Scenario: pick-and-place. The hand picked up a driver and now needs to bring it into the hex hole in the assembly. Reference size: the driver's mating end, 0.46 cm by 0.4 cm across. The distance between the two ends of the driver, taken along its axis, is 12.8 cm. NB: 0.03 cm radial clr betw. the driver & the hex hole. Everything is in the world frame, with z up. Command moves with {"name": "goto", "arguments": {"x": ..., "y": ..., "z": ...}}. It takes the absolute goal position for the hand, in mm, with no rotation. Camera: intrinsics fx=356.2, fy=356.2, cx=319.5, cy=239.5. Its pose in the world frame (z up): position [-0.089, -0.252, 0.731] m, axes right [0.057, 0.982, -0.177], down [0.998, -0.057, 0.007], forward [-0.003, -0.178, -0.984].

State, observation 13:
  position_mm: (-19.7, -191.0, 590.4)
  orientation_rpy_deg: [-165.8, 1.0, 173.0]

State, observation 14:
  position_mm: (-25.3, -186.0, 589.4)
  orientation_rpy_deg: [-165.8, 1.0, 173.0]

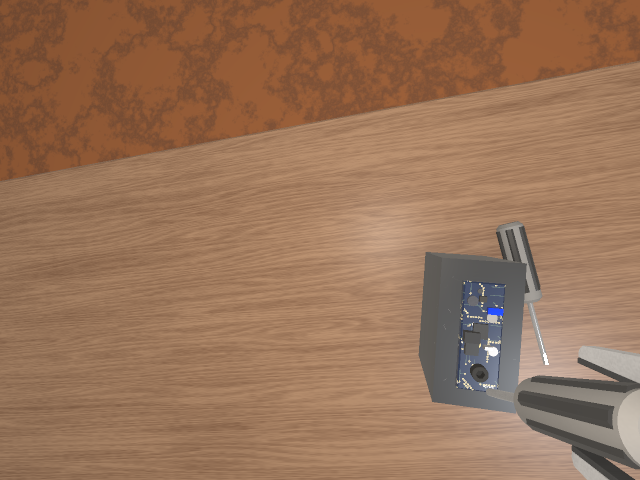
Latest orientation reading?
[-165.8, 1.0, 173.0]
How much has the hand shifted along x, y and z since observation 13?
(-5.6, 5.0, -1.0)
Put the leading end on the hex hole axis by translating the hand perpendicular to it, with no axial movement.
{"name": "goto", "arguments": {"x": -29.9, "y": -187.0, "z": 589.4}}
